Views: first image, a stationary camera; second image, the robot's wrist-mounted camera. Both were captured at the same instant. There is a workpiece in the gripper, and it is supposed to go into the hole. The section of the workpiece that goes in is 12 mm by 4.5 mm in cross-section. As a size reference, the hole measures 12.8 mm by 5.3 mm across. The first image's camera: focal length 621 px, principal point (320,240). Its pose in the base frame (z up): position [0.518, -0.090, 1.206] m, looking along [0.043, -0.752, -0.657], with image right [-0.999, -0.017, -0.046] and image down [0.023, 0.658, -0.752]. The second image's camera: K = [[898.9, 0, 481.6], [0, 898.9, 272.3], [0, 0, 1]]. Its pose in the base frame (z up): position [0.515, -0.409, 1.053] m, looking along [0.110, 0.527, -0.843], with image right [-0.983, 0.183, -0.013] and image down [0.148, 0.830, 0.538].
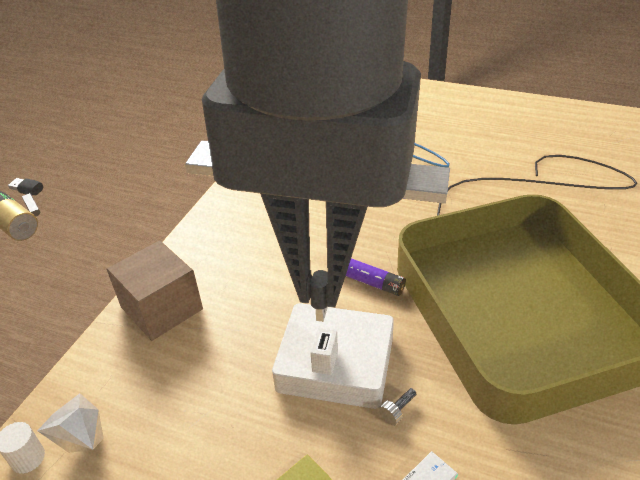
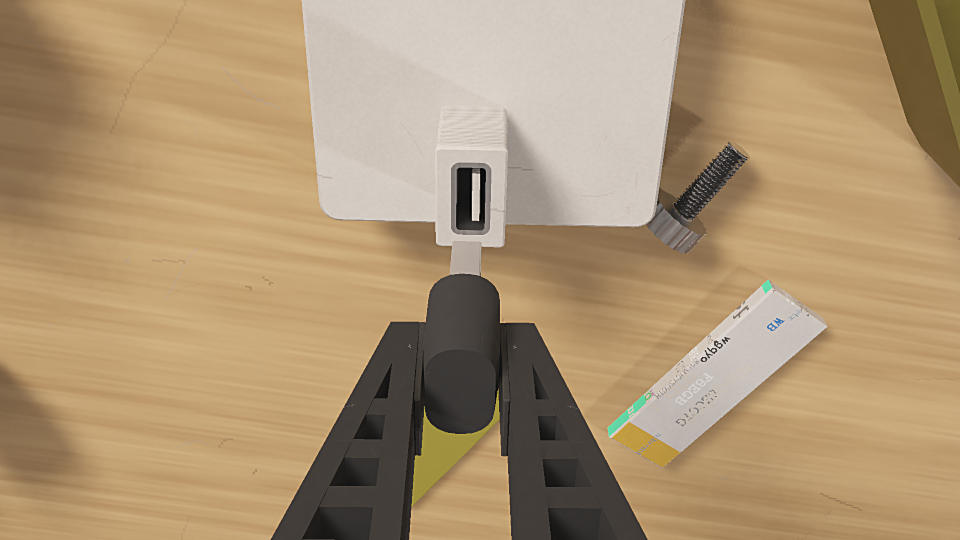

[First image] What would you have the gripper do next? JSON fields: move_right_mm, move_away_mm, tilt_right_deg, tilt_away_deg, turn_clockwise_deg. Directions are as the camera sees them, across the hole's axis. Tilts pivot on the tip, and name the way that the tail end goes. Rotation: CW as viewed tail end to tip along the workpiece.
{"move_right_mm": 0.1, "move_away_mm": 0.0, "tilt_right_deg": 0, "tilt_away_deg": 0, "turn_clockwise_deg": 0}
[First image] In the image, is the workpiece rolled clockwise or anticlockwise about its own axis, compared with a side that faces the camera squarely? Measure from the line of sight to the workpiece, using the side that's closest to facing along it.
Clockwise
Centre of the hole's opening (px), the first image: (323,341)
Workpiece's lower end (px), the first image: (322,314)
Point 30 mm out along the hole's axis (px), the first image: (321,308)
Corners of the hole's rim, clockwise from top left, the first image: (322,332), (330,334), (325,350), (317,348)
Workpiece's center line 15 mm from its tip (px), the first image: (320,296)
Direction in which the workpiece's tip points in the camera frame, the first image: [0.05, 0.75, 0.66]
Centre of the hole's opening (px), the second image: (470,199)
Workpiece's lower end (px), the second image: (466,273)
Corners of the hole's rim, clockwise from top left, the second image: (456,167), (486,167), (484,230), (456,229)
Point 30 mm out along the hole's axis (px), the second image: (466,291)
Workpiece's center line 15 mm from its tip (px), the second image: (463,329)
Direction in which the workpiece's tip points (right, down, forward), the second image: [0.02, -0.54, 0.84]
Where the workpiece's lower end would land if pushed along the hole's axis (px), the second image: (470,199)
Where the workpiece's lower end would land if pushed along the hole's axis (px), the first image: (323,341)
